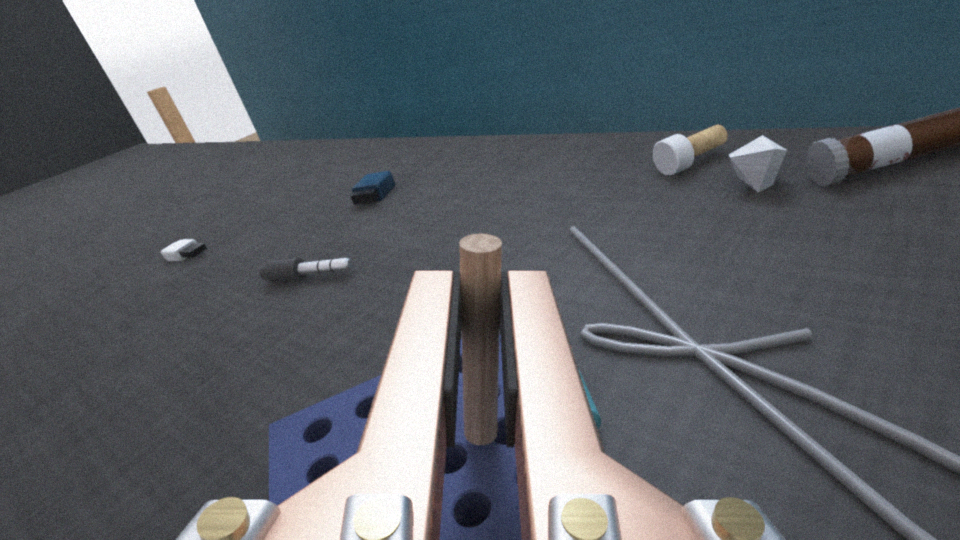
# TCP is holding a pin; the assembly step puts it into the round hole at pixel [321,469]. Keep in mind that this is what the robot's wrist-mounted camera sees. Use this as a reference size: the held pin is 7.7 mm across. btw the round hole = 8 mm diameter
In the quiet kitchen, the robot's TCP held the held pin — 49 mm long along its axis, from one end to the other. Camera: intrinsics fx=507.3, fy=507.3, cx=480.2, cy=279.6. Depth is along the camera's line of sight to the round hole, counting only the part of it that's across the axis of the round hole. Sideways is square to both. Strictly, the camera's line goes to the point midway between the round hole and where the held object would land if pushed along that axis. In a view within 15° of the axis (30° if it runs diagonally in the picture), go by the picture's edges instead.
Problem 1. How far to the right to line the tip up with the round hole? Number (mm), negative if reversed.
-36

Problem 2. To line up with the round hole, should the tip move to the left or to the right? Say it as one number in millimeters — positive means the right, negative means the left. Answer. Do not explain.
-36

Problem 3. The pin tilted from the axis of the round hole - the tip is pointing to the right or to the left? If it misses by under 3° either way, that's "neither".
left

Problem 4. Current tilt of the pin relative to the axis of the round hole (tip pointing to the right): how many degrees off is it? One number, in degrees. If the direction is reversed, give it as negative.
-13
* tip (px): (480, 432)
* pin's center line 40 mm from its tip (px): (480, 283)
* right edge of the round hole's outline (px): (337, 460)
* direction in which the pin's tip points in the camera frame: [0.00, 0.86, 0.51]
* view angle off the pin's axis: 43°
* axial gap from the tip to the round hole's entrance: 2 mm
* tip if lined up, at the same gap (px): (318, 463)
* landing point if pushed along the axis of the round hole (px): (482, 437)
